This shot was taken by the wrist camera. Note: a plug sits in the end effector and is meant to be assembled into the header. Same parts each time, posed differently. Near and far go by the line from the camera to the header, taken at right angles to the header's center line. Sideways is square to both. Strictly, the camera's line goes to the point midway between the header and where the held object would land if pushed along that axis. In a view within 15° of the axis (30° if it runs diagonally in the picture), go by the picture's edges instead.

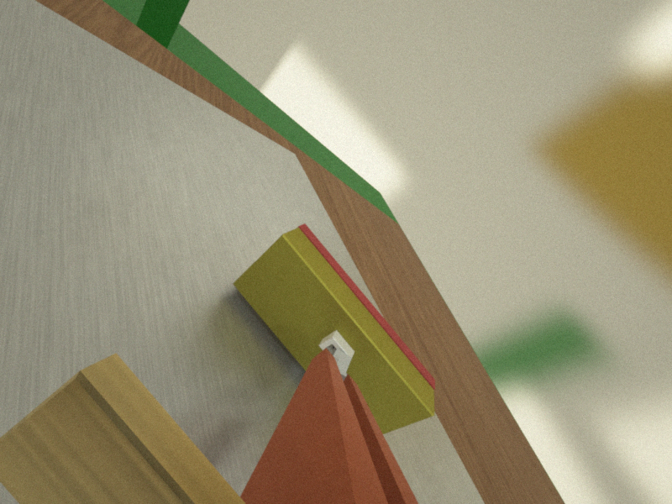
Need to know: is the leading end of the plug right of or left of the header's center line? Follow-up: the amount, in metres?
0.0046 m right
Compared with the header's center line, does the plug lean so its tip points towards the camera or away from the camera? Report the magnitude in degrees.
0.2° towards
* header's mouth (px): (334, 352)
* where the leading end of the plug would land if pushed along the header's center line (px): (343, 354)

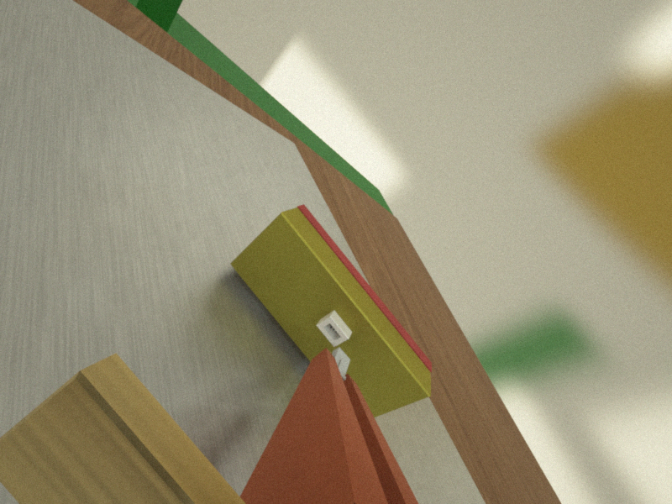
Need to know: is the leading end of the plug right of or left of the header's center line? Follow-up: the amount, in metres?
0.0100 m right
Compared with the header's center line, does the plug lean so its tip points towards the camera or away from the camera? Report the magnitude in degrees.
0.6° towards
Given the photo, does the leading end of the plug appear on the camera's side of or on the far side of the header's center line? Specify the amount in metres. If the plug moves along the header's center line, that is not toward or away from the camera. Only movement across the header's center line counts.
0.0072 m to the far side
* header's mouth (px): (332, 332)
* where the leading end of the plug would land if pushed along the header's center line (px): (343, 351)

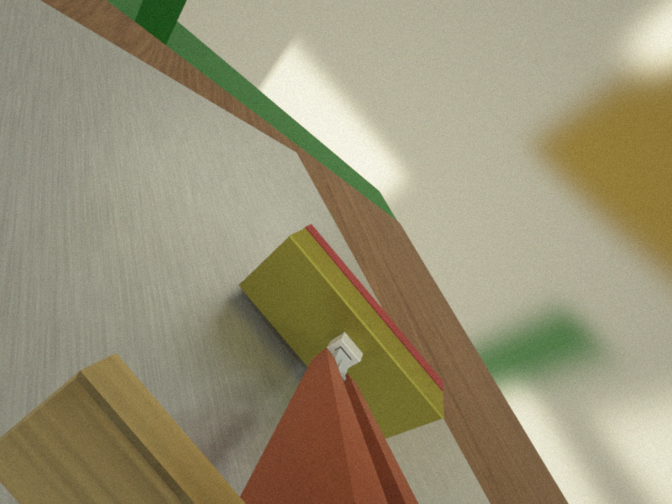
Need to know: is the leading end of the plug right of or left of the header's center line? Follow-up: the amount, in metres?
0.0000 m
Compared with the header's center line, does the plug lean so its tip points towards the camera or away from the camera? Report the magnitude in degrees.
0.0°
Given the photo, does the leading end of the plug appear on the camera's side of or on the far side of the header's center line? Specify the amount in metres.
0.0000 m
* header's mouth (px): (343, 354)
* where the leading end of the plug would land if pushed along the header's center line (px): (343, 354)

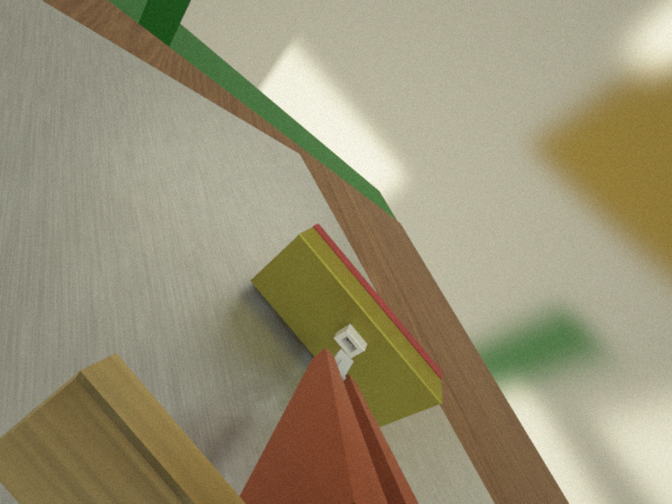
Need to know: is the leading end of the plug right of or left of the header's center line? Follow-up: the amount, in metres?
0.0009 m right
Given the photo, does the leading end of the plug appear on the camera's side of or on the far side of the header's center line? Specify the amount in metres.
0.0017 m to the camera's side
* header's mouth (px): (348, 344)
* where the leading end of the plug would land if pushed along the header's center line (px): (351, 343)

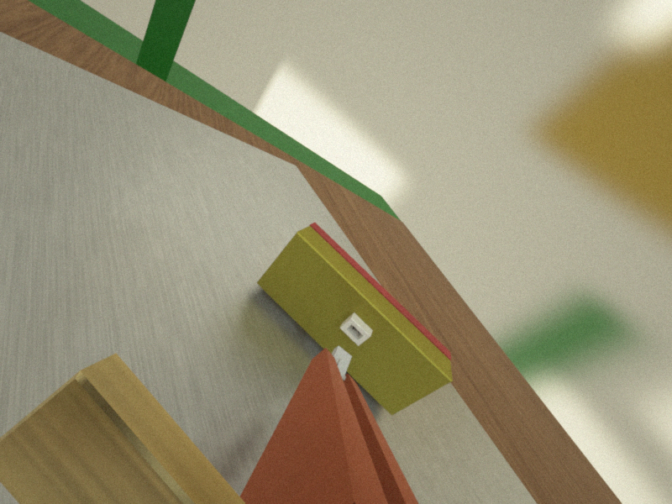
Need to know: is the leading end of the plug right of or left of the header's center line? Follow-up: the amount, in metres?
0.0014 m left
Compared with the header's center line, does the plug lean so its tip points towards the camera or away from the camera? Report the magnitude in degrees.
13.3° towards
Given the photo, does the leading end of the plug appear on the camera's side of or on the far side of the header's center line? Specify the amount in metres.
0.0007 m to the camera's side
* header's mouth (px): (354, 332)
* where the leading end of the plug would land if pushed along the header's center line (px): (353, 330)

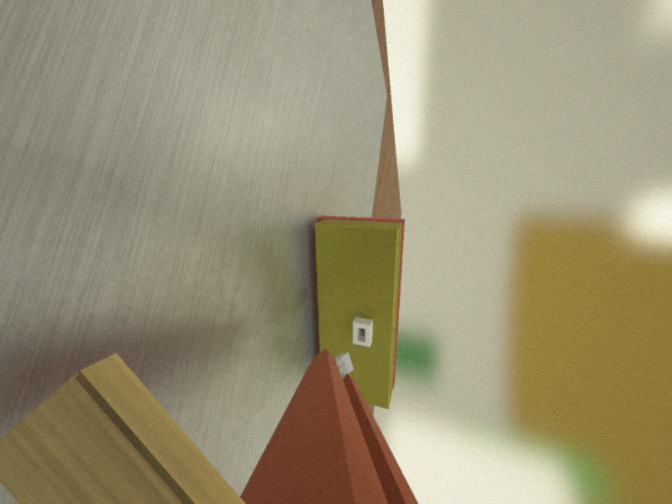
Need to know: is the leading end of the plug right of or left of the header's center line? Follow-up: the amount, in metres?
0.0009 m left
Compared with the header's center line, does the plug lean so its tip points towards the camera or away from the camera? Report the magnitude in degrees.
5.7° away
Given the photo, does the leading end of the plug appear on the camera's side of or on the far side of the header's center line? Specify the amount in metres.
0.0010 m to the camera's side
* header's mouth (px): (361, 334)
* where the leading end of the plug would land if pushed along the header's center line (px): (360, 332)

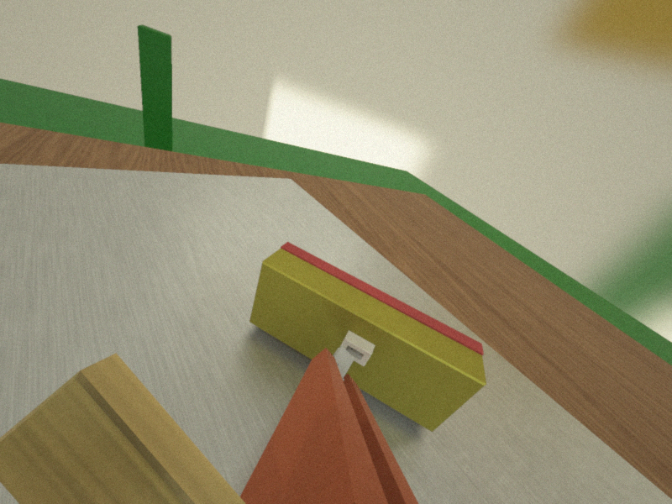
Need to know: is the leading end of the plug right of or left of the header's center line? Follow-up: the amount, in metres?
0.0037 m left
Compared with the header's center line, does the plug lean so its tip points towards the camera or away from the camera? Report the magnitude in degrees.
15.1° towards
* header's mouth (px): (354, 353)
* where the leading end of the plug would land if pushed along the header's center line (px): (347, 350)

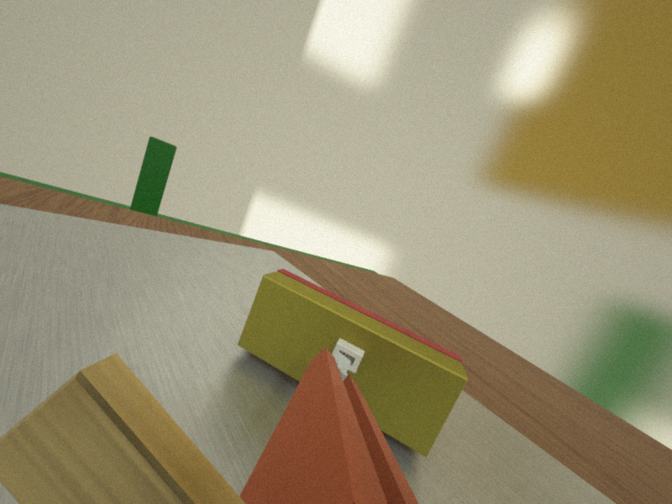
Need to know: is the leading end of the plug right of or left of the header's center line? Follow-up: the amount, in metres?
0.0018 m left
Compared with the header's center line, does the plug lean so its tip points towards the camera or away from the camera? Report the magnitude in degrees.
2.7° towards
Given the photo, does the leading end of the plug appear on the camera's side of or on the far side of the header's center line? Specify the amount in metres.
0.0007 m to the camera's side
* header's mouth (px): (345, 358)
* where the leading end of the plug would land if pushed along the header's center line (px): (343, 355)
